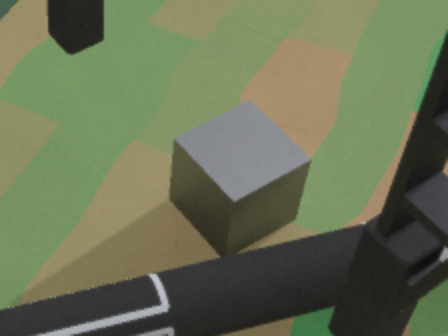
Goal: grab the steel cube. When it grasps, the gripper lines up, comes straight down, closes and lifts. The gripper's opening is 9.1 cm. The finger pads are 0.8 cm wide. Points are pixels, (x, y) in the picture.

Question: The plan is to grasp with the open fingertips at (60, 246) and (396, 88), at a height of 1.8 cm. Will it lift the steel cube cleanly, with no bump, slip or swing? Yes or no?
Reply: Yes
